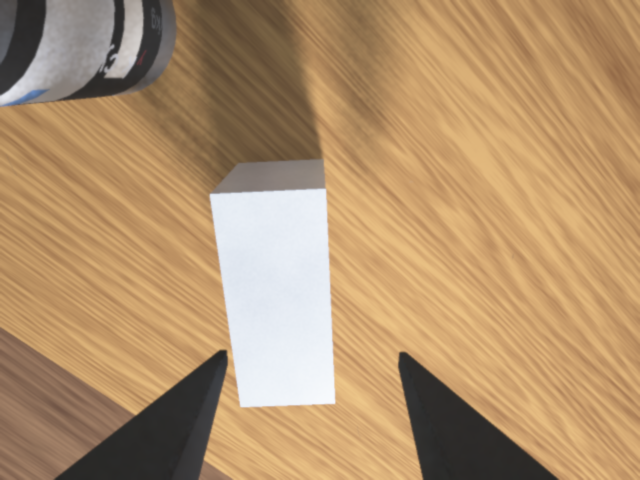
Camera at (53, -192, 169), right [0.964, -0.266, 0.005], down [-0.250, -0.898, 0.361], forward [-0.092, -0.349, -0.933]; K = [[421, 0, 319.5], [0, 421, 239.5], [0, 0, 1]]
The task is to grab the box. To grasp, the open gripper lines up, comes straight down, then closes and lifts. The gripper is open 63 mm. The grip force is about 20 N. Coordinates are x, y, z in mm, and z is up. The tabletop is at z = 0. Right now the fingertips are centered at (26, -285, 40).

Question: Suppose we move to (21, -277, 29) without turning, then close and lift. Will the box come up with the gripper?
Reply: Yes
